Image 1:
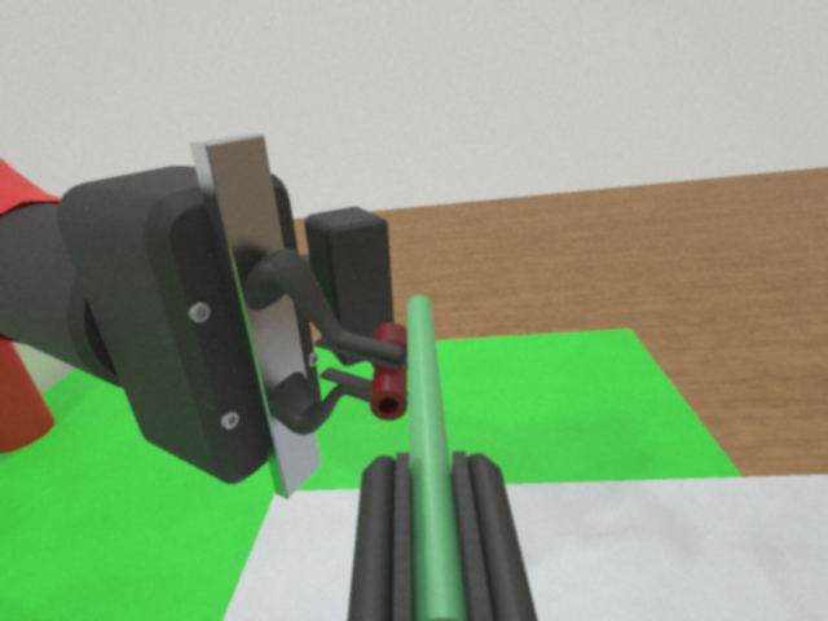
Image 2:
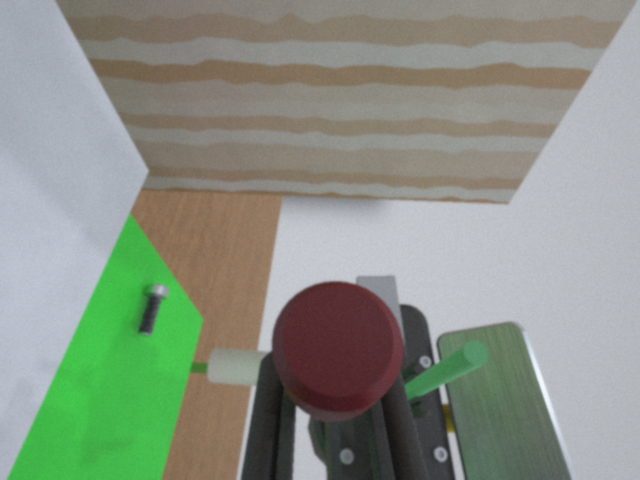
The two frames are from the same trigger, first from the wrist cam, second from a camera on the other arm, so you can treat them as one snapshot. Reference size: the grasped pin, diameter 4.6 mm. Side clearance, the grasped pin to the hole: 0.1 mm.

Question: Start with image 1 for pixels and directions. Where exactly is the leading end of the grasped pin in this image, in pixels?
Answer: (419, 306)
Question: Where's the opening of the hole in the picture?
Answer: (388, 406)
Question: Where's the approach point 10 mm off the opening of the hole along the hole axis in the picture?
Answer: (387, 436)
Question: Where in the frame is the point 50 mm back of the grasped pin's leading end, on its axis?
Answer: (435, 547)
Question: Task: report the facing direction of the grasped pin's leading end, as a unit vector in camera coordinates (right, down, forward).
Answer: [-0.01, -0.49, 0.87]
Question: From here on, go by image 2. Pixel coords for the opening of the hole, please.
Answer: (327, 391)
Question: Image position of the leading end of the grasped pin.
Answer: (476, 352)
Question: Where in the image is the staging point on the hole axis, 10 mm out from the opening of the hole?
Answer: (325, 399)
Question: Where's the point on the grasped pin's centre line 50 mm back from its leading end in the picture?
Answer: (408, 392)
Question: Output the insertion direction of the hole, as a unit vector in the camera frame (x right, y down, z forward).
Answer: [0.00, -0.50, -0.87]
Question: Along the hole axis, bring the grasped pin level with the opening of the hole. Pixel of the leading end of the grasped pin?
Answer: (489, 344)
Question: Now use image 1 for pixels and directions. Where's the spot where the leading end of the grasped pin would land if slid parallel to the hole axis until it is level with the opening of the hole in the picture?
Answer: (418, 292)
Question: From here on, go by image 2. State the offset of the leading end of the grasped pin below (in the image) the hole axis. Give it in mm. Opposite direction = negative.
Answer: -7.7
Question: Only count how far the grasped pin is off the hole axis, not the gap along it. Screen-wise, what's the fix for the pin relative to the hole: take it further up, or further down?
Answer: Take it further down on the screen.
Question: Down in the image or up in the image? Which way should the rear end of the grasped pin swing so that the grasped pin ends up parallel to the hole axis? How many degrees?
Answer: 0 deg
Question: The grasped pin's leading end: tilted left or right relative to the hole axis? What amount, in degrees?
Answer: Right, 1 deg
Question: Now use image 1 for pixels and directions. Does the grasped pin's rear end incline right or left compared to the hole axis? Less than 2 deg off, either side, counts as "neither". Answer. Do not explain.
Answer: neither
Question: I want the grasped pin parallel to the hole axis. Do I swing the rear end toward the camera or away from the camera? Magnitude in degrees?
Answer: Toward, 1 deg
